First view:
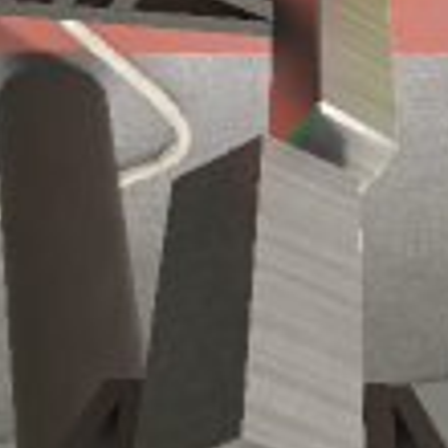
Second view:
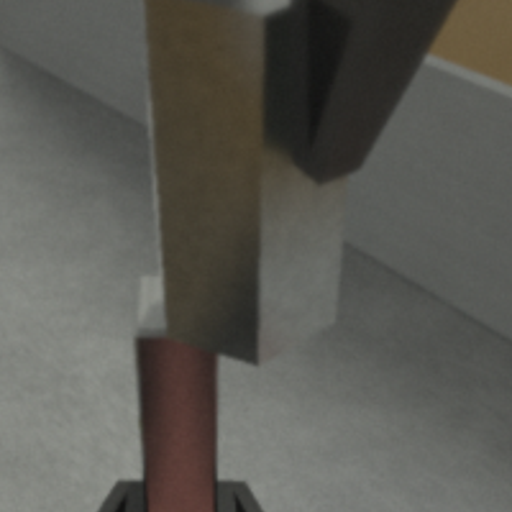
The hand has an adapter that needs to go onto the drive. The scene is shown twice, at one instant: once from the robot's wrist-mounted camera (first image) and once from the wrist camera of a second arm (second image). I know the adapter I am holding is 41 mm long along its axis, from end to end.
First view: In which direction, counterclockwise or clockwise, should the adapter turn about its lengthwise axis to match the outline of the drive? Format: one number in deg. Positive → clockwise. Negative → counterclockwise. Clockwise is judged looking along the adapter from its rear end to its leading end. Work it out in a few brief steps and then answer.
Across its leading end, its midline runs from (178, 181) to (356, 258)
Matched to the drive, that would run from (183, 173) to (351, 265)
So it's rolled about 6° counterclockwise
Answer: +6
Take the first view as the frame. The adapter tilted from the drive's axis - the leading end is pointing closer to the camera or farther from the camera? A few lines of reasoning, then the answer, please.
If it were straight, the adapter would be seen about 38° from end-on
It's seen about 36° from end-on
Its rear end leans 38 - 36 = 2° closer to the camera, so its leading end points farther from the camera
Answer: farther
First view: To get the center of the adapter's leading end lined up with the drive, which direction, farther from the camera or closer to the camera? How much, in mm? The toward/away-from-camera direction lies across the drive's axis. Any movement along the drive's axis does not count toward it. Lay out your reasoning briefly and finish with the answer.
The first view: leading end at (268, 220), drive at (332, 161)
The second view: leading end at (245, 297), drive at (176, 301)
Let g be the gap along the axis, d the offset away from the first view's camera, and s the offset to the right in the first view
s ≈ -6.0 mm
In the first view it looks 5.6 mm out along the axis: 0.59 g + 0.81 d + 0.03 s = 5.6
In the second view it looks 7.4 mm across the axis (right is positive): 0.86 d - 0.52 s = 7.4
Solving: g = 3.0 mm, d = 5.0 mm
Answer: closer, 5.0 mm
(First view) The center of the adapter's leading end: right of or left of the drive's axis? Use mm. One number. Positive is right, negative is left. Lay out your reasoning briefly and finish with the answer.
Leading end at (268, 220), drive at (332, 161)
Gap along the axis ≈ 2.9 mm
Pushed straight on, it lands at (269, 202)
Its miss has a component of 63.3 px left
Scale that way ≈ 10.48 px/mm
Offset = 63.3 / 10.48 = 6.0 mm
Answer: -6.0
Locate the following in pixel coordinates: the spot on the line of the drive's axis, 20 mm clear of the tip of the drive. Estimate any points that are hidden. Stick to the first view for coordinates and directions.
(334, 299)
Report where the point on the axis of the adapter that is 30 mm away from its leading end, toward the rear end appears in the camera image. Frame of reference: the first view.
(255, 438)
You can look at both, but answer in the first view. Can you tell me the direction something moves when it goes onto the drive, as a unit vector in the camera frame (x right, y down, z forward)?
[0.03, -0.57, 0.82]
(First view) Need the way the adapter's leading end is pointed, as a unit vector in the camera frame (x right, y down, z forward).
[0.05, -0.54, 0.84]
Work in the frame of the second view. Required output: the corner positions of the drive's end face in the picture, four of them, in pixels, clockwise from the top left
(140, 276), (213, 276), (213, 328), (137, 328)
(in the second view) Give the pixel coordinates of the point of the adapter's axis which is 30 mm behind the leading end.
(245, 59)
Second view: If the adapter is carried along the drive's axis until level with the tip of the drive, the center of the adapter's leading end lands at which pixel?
(244, 316)
